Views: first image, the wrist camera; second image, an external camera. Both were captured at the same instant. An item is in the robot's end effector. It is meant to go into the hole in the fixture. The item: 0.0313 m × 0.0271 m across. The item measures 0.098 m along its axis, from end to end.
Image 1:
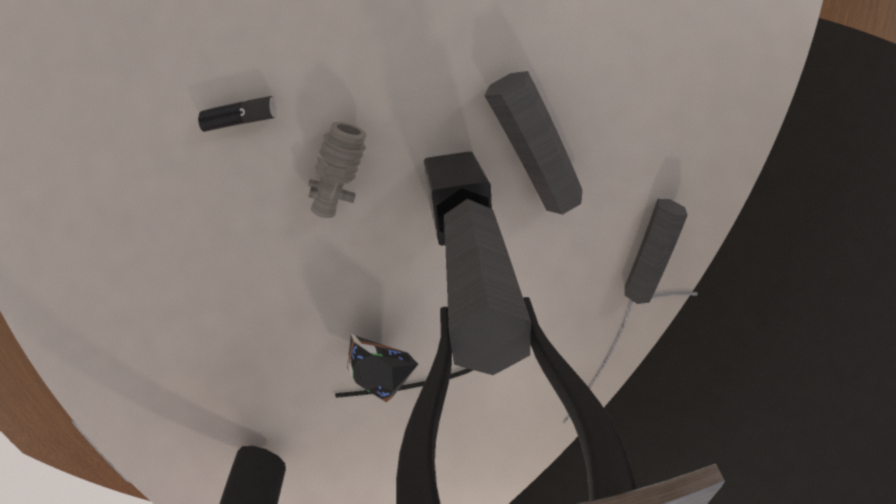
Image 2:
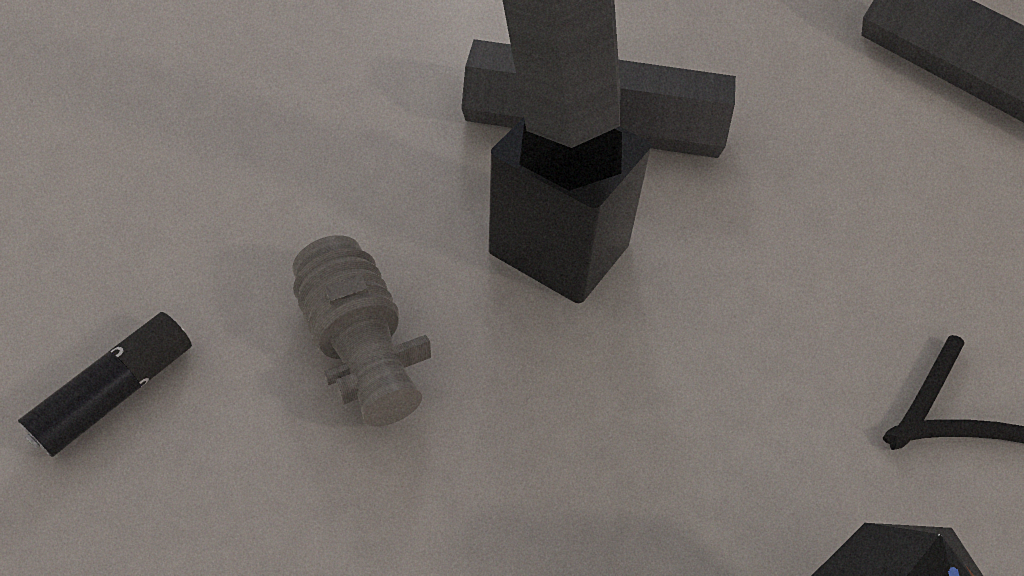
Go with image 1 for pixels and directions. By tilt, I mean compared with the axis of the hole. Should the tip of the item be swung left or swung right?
It should be swung left.
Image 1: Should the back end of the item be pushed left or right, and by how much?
Right, 4°
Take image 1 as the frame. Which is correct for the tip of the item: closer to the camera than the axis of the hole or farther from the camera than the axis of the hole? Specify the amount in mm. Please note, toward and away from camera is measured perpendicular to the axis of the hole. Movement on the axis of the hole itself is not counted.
1.1 mm closer
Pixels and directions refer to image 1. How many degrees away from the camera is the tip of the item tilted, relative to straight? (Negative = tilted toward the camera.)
10°
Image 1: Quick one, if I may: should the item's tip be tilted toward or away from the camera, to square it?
Toward
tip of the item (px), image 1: [469, 225]
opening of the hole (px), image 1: [463, 214]
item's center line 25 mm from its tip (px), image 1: [473, 245]
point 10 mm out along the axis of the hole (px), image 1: [466, 223]
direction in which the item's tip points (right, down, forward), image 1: [-0.03, -0.47, 0.88]
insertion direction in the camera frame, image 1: [-0.14, -0.58, 0.80]
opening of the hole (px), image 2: [571, 148]
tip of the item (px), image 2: [573, 109]
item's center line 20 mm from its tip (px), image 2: [567, 56]
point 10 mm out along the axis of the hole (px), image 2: [574, 124]
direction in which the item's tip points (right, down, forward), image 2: [0.15, 0.59, 0.80]
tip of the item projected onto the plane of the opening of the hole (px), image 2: [569, 144]
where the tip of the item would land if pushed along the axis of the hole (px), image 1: [465, 212]
